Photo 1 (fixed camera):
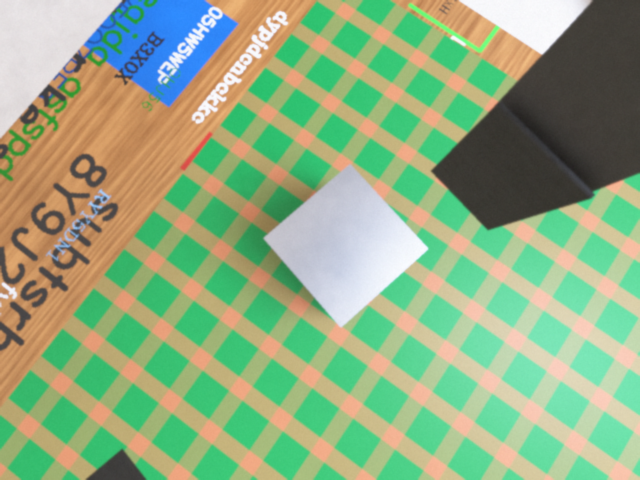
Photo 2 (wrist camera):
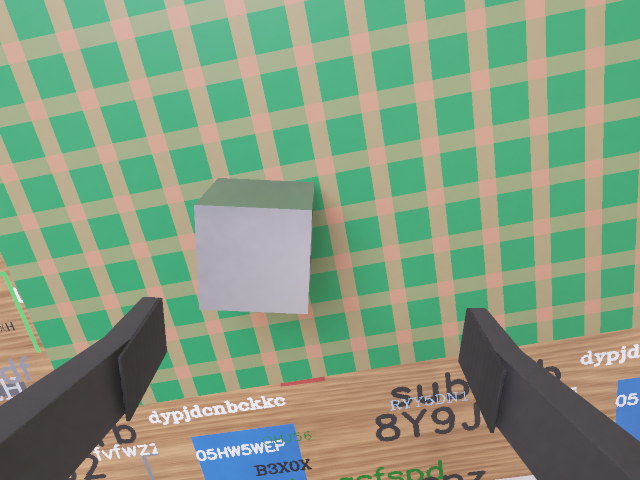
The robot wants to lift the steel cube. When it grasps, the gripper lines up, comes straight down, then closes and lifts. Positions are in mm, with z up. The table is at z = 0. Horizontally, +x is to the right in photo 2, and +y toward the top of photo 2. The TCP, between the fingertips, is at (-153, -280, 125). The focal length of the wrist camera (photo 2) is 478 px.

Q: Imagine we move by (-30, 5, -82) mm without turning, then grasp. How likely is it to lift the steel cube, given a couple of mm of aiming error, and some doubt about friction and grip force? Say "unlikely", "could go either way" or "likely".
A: likely

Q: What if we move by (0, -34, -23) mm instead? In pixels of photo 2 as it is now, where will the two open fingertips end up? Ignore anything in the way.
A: (195, 375) and (434, 382)

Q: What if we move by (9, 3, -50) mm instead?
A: (229, 250) and (451, 258)

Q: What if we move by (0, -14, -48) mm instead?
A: (207, 293) and (424, 300)

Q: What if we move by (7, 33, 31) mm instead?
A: (134, 260) and (558, 275)
